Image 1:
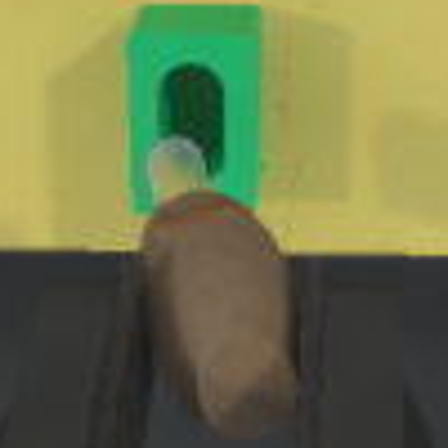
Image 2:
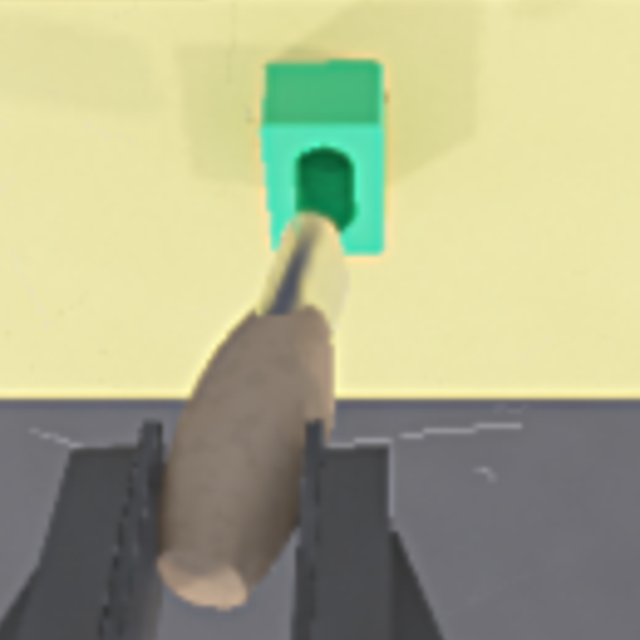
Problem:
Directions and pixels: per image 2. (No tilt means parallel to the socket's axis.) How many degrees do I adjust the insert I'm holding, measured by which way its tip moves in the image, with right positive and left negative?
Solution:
-13°
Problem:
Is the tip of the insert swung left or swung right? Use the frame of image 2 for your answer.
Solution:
It's swung right.
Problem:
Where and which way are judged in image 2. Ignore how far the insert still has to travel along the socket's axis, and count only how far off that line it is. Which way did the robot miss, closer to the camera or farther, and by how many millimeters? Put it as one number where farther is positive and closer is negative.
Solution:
-1.9 mm
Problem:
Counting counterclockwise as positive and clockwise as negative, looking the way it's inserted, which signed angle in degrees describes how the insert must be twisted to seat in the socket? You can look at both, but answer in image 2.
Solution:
-11°
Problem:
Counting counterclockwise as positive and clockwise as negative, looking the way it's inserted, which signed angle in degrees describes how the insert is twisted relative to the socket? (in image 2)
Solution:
11°
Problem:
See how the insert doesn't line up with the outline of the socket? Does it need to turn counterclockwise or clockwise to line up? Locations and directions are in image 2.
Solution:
clockwise
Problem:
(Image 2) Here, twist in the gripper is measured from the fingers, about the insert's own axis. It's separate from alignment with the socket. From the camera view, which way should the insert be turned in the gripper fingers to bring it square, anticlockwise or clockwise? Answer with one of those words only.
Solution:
clockwise
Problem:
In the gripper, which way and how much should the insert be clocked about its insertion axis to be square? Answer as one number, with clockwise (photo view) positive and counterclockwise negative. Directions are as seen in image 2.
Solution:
11°
